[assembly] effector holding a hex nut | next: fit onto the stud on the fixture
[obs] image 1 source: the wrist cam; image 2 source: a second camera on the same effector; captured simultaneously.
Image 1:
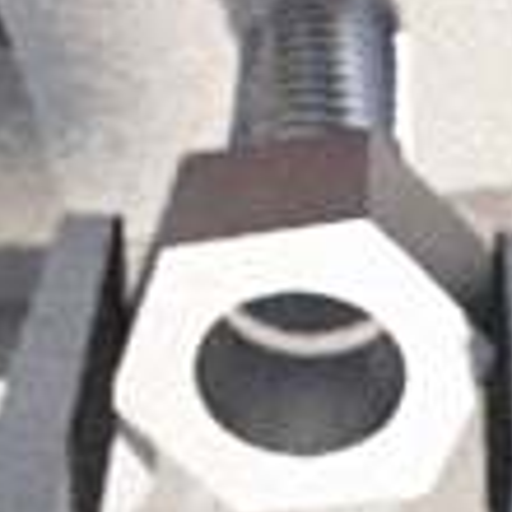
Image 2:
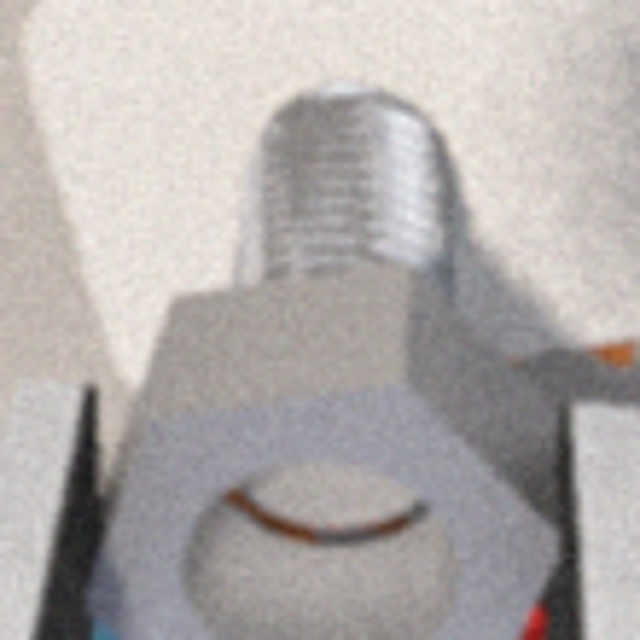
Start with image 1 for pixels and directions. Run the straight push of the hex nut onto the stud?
Yes. It's lined up and straight, so push it straight on.
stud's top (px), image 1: [307, 265]
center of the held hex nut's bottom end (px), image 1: [308, 271]
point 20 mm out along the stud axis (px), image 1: [298, 389]
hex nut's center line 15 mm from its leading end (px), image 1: [301, 363]
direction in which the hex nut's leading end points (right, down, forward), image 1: [0.04, -0.60, 0.80]
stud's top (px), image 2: [332, 437]
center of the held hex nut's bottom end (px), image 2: [330, 444]
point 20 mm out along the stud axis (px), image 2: [321, 592]
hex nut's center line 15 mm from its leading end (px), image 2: [322, 559]
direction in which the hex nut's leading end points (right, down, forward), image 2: [0.04, -0.60, 0.80]
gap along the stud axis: 1.1 mm
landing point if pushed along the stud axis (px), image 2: [330, 437]
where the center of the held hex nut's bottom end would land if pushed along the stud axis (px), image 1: [309, 265]

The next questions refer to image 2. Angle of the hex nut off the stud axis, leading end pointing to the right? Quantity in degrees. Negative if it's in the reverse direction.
0
